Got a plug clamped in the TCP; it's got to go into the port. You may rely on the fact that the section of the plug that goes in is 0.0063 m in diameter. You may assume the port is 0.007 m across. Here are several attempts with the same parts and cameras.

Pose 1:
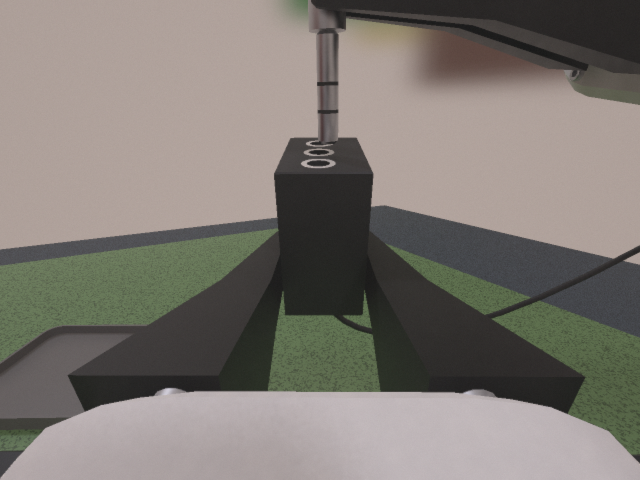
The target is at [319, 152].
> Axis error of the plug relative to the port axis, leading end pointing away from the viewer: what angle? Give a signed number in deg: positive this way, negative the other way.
-2
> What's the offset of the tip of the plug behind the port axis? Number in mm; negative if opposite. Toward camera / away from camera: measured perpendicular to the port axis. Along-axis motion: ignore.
-4
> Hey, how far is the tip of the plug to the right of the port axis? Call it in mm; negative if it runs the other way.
3
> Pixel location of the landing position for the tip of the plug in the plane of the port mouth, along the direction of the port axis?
[328, 155]
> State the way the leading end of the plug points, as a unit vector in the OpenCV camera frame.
[0.02, 0.89, 0.45]

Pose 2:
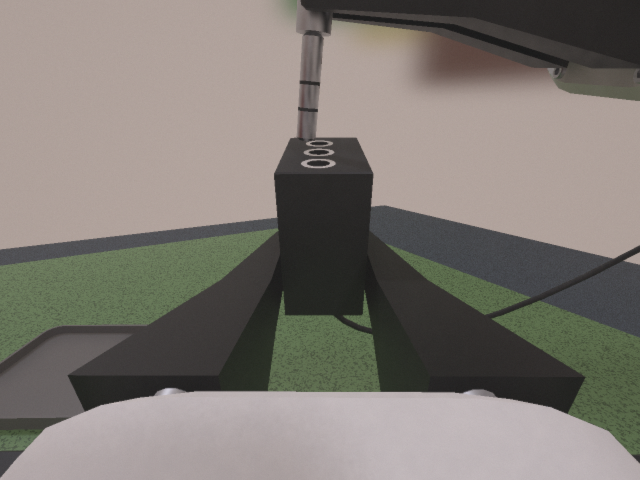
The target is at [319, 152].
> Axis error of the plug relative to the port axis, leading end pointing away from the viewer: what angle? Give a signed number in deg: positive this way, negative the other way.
-3
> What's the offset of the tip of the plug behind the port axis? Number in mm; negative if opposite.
1
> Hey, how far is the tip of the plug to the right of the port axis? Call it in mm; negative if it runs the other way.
-4
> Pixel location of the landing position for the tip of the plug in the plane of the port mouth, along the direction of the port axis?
[306, 151]
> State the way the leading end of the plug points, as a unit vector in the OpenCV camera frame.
[-0.09, 0.90, 0.43]

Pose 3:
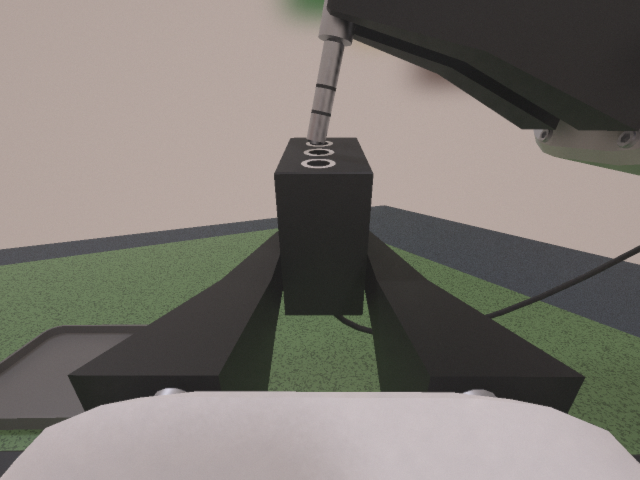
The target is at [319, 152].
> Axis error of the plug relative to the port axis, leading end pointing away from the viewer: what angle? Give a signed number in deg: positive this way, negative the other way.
-9
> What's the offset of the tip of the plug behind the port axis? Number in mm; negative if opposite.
0
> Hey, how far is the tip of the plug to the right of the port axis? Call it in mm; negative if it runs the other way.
-1
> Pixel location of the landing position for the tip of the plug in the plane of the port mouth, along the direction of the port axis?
[315, 152]
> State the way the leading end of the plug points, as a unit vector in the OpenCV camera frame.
[-0.20, 0.92, 0.34]

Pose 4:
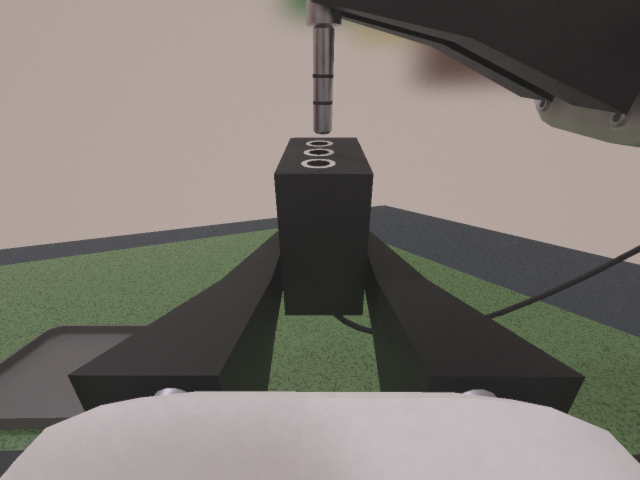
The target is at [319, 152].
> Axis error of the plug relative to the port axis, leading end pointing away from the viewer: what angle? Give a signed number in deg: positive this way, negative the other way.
0
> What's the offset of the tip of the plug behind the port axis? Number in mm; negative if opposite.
3
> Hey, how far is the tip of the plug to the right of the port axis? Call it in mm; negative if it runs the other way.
1
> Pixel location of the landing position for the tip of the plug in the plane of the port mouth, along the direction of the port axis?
[322, 150]
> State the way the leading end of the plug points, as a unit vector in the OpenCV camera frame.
[-0.01, 0.87, 0.49]

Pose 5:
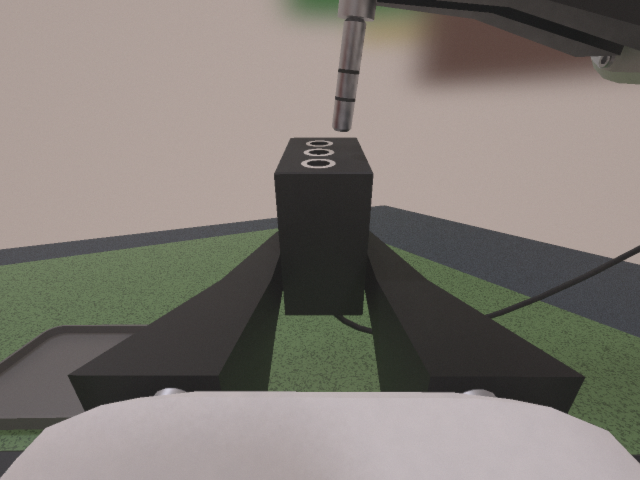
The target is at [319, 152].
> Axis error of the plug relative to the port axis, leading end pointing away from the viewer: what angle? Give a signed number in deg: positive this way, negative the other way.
0
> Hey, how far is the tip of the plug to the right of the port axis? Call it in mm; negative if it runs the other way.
7
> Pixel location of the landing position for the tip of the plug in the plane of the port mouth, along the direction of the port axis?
[340, 152]
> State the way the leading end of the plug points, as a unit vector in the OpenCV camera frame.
[-0.10, 0.87, 0.49]

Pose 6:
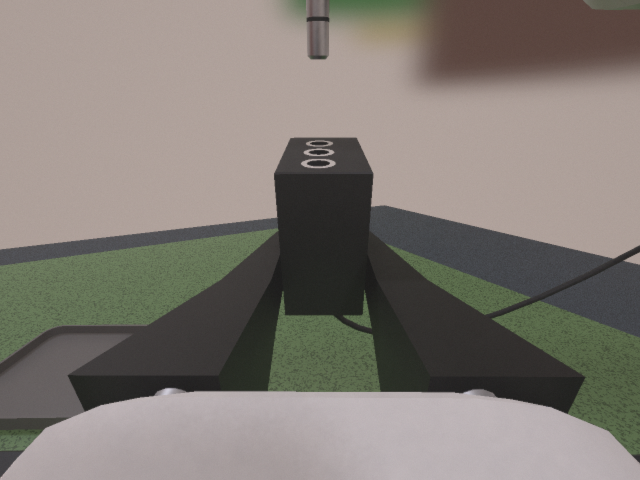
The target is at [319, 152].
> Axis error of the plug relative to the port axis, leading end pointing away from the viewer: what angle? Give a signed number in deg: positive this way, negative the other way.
0
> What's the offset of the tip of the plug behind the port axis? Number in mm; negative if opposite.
0
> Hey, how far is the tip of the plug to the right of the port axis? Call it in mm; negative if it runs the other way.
0
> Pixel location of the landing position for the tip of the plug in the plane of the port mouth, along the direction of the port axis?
[319, 152]
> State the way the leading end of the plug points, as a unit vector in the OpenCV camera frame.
[0.01, 0.87, 0.49]

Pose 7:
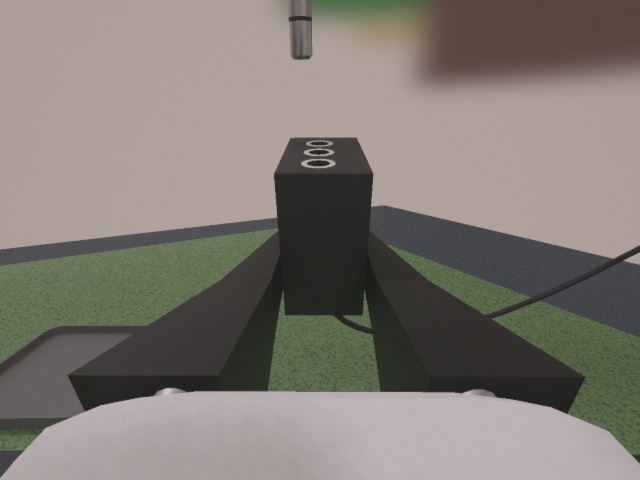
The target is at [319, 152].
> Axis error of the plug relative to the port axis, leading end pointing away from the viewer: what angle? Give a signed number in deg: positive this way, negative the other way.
0
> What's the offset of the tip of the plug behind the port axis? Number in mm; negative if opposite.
-1
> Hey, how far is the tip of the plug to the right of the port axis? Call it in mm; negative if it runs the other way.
-5
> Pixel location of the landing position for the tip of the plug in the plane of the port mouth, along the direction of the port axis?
[304, 153]
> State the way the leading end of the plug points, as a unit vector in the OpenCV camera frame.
[0.01, 0.87, 0.49]

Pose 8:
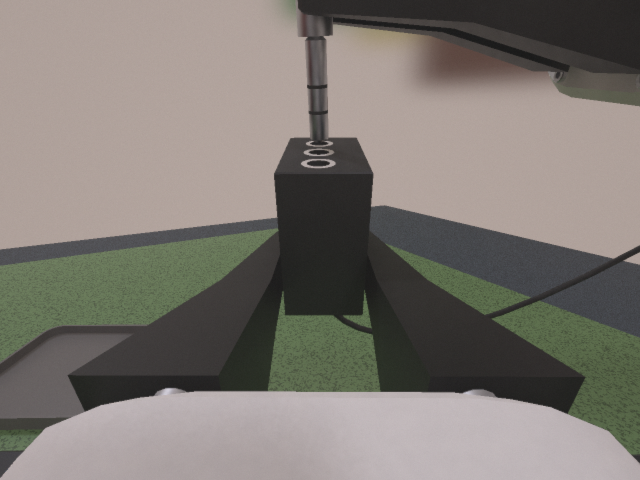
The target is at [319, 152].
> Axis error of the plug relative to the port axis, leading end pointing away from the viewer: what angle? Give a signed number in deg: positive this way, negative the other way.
4
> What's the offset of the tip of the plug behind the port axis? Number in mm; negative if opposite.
4
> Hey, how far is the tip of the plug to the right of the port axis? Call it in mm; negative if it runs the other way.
0
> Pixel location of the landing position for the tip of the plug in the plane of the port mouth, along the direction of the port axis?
[319, 149]
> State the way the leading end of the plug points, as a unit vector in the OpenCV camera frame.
[0.04, 0.83, 0.55]
